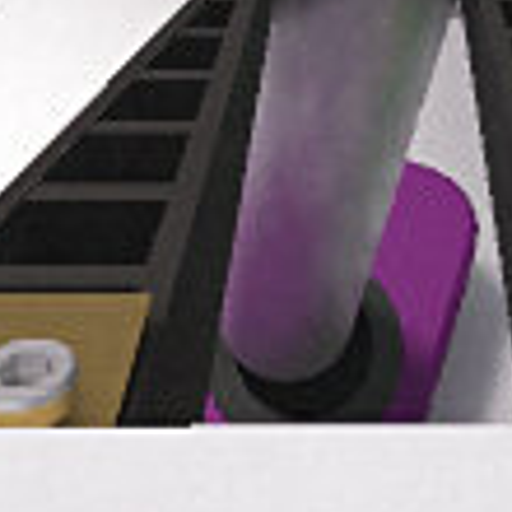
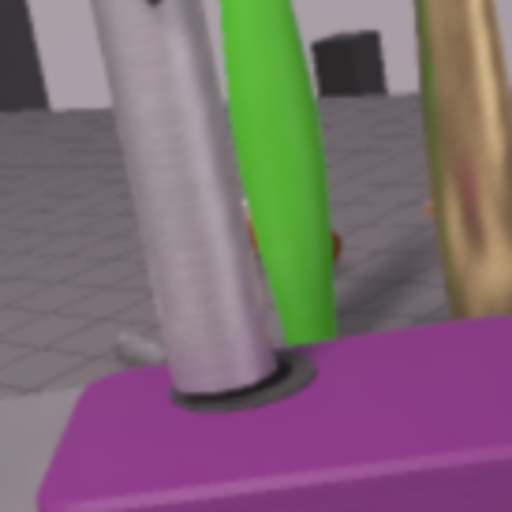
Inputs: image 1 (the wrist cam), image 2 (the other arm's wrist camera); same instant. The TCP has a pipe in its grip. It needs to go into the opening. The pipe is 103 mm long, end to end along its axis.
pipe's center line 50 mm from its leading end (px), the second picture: x=173, y=127
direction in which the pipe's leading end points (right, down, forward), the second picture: [0.21, 0.95, 0.23]
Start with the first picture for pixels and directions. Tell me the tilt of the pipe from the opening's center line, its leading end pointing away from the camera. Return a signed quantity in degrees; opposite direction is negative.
0
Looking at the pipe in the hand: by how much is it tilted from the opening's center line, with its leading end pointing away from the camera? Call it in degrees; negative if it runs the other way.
0
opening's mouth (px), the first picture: x=304, y=344
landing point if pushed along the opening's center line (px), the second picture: x=227, y=386
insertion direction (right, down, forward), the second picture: [0.19, 0.93, 0.31]
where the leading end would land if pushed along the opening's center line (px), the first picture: x=286, y=316
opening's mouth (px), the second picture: x=241, y=377
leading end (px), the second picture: x=225, y=375
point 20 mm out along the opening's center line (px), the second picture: x=224, y=283
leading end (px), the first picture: x=286, y=309
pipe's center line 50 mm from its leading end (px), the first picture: x=331, y=124
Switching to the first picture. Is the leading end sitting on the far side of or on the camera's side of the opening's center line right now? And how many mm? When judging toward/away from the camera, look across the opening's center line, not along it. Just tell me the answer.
far side, 3.9 mm
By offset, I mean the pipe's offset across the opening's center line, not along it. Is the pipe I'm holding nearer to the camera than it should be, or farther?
It's farther than it should be.
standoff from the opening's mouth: 2.4 mm
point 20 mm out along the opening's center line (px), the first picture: x=310, y=279
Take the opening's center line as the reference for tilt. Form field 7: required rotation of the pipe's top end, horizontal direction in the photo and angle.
Left, 5°
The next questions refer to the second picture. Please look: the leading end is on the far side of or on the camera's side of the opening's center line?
camera's side
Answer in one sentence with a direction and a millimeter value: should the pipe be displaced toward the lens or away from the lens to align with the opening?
It should be displaced 3.8 mm away from the lens.
